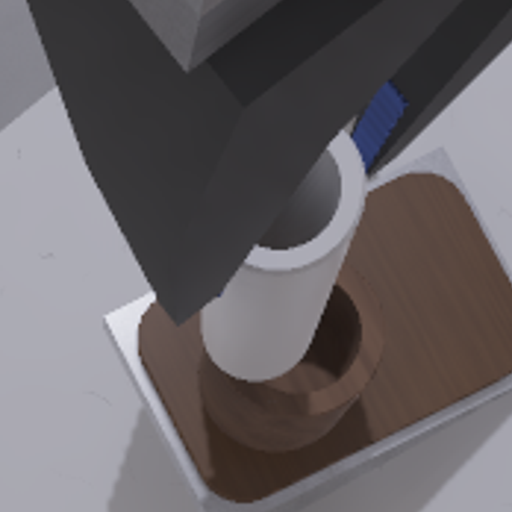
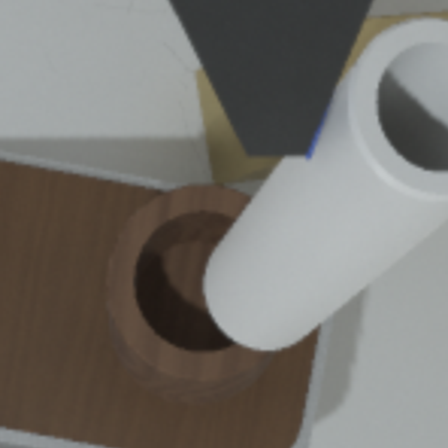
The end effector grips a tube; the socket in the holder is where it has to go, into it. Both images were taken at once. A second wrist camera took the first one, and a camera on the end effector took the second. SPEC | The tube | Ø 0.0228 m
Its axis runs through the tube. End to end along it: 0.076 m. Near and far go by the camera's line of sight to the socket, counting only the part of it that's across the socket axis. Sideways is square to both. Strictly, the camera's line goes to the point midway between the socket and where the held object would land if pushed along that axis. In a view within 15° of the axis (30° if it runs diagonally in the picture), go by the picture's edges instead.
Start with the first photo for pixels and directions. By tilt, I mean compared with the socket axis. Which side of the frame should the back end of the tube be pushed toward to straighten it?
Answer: Right

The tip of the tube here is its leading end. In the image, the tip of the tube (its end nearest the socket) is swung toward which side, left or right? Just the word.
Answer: right

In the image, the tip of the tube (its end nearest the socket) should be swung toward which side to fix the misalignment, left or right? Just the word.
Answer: left

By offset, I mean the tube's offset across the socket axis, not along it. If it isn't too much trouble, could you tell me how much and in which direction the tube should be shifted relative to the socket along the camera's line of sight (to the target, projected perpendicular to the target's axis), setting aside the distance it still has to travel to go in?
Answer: 7.5 mm away from the camera

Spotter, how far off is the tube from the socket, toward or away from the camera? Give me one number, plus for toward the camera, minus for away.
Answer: +7.5 mm

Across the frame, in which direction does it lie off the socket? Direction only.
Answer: left

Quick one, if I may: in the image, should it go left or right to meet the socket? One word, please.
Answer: right

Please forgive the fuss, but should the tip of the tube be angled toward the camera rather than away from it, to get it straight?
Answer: Yes

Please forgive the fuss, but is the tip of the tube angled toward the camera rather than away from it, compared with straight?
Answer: No
